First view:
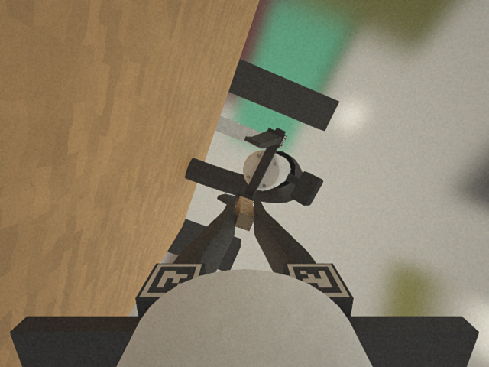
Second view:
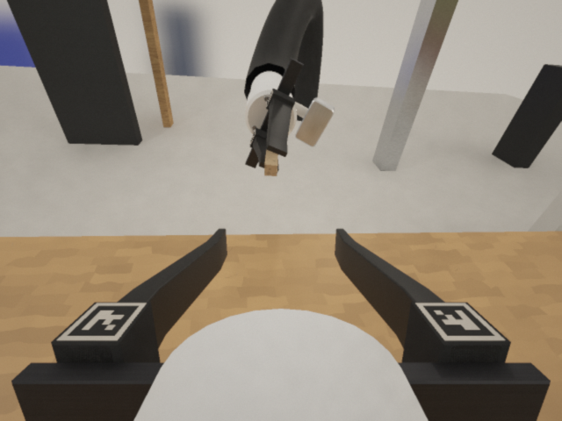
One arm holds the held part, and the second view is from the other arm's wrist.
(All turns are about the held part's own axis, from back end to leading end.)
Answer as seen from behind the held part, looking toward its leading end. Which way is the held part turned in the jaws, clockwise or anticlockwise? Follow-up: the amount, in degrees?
Clockwise, 21.4°
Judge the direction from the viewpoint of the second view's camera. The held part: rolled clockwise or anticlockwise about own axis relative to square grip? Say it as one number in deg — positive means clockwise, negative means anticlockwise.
-21.4
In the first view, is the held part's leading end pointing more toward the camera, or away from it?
Away
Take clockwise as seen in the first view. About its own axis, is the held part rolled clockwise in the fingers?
Yes
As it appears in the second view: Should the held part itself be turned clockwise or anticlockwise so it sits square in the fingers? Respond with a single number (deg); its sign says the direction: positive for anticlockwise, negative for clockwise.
-21.4
